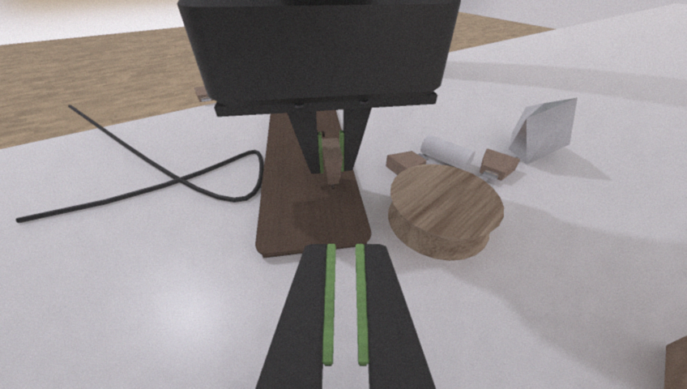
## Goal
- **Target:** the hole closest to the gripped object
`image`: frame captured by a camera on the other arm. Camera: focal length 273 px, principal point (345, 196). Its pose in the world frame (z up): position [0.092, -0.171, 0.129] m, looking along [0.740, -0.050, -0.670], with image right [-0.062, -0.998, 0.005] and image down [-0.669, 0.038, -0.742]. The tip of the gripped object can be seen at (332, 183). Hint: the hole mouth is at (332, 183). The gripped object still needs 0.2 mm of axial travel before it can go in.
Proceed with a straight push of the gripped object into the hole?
Yes. It's lined up and straight, so slide it straight in.
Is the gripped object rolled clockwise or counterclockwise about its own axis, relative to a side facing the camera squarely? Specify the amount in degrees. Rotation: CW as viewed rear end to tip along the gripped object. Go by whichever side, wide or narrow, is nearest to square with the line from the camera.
counterclockwise, 6°
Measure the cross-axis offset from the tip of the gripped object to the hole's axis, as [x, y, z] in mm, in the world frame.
[0.0, -0.1, 0.0]
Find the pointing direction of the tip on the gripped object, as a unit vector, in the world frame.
[0.00, 0.00, -1.00]
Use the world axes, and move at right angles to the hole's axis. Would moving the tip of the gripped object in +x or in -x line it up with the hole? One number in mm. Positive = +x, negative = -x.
0
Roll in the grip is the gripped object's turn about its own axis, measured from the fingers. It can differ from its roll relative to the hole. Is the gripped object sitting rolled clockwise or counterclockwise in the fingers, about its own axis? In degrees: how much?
0°
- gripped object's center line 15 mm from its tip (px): (331, 166)
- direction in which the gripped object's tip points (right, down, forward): [-0.01, 0.74, 0.67]
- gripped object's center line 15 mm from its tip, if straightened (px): (331, 166)
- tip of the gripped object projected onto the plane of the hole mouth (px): (332, 183)
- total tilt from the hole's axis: 0°
